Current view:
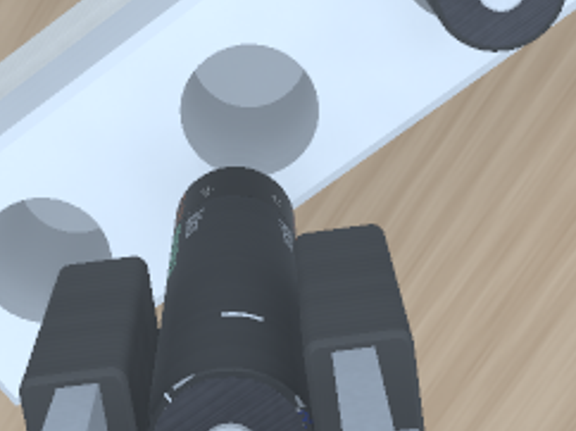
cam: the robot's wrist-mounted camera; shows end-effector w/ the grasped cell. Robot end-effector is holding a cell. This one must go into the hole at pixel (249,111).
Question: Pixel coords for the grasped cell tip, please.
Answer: [235, 221]
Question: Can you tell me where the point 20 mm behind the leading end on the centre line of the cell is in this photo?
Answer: [233, 292]
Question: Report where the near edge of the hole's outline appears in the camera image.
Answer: [250, 44]
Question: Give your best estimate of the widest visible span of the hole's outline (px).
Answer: 139
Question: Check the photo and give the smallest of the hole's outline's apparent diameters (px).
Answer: 132
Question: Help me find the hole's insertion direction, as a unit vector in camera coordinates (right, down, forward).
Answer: [0.00, -0.25, 0.97]
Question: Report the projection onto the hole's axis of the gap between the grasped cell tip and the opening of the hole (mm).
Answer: 5.7
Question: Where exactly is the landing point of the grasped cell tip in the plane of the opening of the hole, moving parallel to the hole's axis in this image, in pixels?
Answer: [235, 204]
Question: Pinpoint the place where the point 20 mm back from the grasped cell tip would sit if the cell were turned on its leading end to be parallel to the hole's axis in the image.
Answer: [233, 292]
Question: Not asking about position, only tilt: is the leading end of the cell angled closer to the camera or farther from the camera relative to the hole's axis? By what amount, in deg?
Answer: 0°
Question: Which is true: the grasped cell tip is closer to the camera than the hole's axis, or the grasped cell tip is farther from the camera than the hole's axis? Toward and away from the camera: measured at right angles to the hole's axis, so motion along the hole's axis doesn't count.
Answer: Farther
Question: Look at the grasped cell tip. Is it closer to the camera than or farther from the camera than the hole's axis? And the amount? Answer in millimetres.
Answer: 12.1 mm farther
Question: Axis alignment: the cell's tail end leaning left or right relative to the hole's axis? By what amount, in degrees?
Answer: 0°
